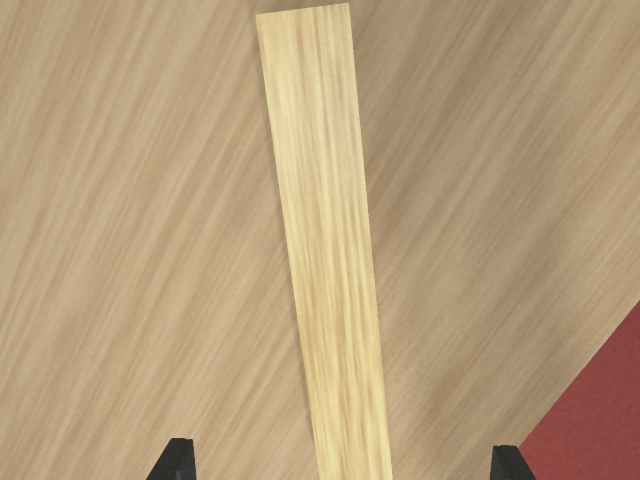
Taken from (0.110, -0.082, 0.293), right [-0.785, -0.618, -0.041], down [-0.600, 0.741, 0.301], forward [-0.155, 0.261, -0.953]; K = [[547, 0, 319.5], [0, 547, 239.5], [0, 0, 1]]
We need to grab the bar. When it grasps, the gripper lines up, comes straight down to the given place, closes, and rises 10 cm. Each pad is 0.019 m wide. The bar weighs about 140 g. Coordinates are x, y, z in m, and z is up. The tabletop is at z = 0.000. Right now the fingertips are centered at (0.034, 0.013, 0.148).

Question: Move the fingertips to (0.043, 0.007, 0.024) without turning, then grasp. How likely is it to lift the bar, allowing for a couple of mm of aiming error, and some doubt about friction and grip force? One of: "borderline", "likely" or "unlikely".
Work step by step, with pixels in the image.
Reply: Open fingertips: (247, 285) and (424, 287)
Their height above the table: 0.024 m
Way in: clear.
Between the pads: nothing. They close 0.005 m short of it.
Answer: unlikely
